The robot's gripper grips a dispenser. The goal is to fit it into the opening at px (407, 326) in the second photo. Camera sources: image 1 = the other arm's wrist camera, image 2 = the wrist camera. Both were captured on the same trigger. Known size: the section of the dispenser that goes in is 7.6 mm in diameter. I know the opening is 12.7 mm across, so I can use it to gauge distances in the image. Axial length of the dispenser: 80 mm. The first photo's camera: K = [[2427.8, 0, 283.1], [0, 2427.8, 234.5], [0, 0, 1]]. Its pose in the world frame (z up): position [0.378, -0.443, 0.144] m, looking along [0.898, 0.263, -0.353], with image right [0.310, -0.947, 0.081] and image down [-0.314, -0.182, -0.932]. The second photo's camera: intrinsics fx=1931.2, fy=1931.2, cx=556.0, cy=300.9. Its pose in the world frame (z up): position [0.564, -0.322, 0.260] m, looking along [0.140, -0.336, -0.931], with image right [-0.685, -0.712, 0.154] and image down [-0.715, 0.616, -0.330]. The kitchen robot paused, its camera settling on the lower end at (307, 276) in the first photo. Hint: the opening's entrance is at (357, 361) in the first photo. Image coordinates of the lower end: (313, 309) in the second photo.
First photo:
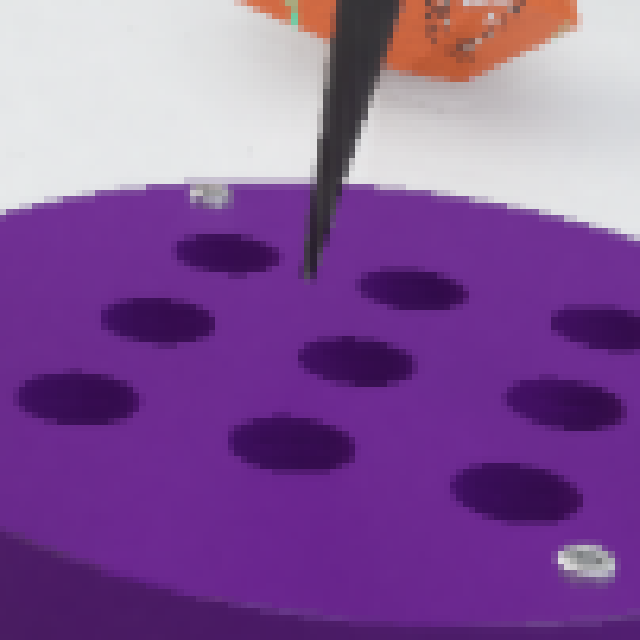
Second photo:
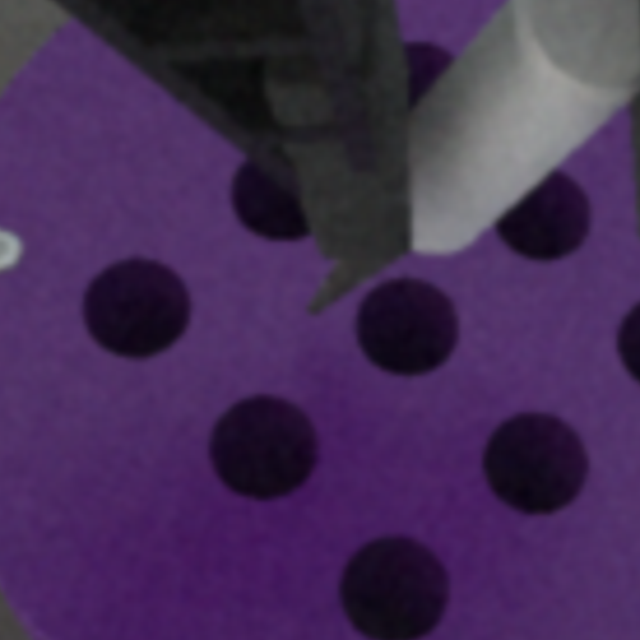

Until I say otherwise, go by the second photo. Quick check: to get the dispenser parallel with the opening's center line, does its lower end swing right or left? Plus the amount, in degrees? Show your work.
Lower end at (313, 309)
50 mm back along its center line: (462, 157)
If it were straight, that would be at (332, 132)
The difference has a component of 131.8 px right
At about 10.82 px/mm, that's 131.8 / 10.82 = 12.2 mm
Its back end leans asin(12.2 / 50) = 14° that way, so its lower end points left
Answer: Right, 14 degrees
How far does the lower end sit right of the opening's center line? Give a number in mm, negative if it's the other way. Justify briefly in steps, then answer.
Lower end at (313, 309), opening at (407, 326)
Gap along the axis ≈ 5.2 mm
Pushed straight in, it lands at (311, 323)
Its miss has a component of 94.9 px left
Scale that way ≈ 8.43 px/mm
Offset = 94.9 / 8.43 = 11.3 mm
Answer: -11.3
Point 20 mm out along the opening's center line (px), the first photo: (374, 183)
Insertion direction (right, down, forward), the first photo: [-0.08, 0.93, 0.35]
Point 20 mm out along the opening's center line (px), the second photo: (422, 268)
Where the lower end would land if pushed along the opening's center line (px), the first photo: (303, 320)
